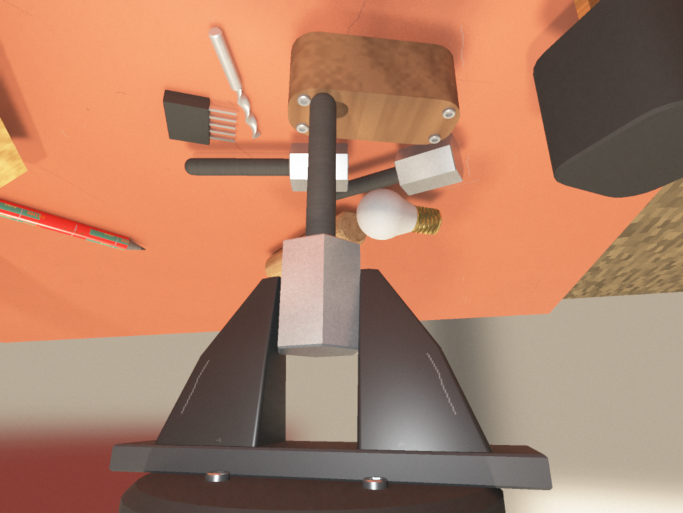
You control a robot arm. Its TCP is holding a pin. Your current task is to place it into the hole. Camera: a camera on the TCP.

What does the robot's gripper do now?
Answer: Shift the pin 4 mm right and 12 mm to the far side. Then slide it straight in.

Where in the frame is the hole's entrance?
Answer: (335, 111)

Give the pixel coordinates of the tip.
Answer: (323, 96)

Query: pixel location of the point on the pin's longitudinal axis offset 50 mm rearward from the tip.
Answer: (320, 237)

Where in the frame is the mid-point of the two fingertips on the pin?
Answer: (320, 274)

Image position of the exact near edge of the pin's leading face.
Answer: (323, 91)

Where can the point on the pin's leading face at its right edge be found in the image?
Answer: (329, 96)

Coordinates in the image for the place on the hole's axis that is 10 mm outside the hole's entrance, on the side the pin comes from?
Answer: (335, 134)

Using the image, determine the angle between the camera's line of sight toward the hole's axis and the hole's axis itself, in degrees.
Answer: 50 degrees

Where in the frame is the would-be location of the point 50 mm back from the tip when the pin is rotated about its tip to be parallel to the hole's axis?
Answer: (320, 237)

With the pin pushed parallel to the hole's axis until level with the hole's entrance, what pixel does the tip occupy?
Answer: (323, 87)
